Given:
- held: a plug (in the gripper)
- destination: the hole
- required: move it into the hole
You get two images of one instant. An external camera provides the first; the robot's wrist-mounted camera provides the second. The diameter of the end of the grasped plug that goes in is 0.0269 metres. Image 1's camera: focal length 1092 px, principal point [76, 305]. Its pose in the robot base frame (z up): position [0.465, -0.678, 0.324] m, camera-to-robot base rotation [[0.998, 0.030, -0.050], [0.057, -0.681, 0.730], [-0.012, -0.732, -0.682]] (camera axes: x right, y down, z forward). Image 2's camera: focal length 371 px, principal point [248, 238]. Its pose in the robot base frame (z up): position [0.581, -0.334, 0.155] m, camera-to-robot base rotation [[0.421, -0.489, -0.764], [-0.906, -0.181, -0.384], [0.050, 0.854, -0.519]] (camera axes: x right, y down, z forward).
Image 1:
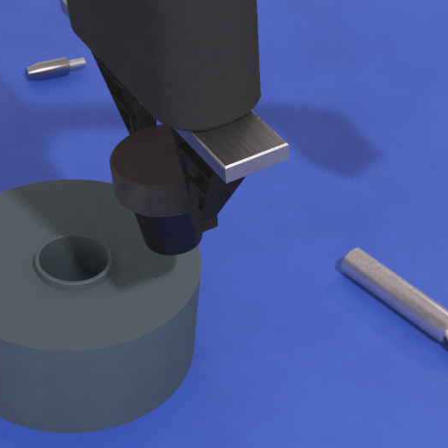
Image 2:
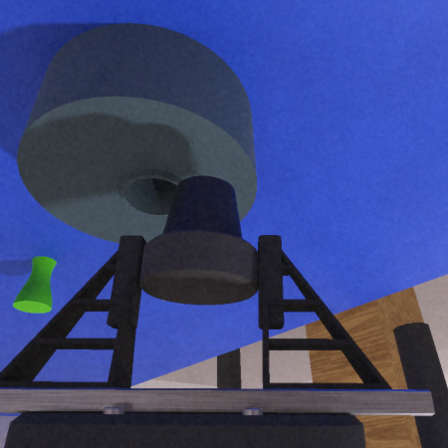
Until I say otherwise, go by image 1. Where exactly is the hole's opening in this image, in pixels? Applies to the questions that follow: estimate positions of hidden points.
[73, 258]
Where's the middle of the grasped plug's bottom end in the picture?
[173, 236]
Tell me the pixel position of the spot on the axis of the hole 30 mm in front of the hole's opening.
[72, 196]
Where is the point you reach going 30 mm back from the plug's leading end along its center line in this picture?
[165, 169]
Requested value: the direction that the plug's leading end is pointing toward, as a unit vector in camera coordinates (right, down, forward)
[0.15, 0.73, 0.67]
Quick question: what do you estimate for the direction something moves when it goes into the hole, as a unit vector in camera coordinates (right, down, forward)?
[0.01, 0.73, 0.68]
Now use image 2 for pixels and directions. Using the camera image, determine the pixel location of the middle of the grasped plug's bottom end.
[205, 192]
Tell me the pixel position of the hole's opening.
[156, 197]
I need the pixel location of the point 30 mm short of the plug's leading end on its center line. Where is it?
[201, 271]
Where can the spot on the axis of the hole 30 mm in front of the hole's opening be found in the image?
[150, 255]
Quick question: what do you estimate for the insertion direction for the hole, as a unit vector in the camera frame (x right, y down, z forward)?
[-0.05, -0.85, 0.52]
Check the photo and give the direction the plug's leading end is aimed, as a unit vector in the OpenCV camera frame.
[0.01, -0.91, 0.41]
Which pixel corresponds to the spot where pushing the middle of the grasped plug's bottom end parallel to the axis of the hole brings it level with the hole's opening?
[206, 149]
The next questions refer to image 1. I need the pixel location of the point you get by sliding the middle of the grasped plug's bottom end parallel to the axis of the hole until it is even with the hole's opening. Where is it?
[170, 279]
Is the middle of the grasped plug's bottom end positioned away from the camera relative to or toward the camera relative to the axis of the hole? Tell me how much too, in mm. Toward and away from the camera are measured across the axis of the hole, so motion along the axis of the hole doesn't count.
Toward, 11.5 mm
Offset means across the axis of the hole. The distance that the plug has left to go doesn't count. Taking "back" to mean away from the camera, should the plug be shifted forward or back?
back
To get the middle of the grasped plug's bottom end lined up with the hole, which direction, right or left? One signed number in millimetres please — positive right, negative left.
-37.2
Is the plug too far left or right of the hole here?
right
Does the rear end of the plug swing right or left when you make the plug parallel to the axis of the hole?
Right
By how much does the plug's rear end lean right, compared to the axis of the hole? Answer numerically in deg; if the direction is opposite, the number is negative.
-8
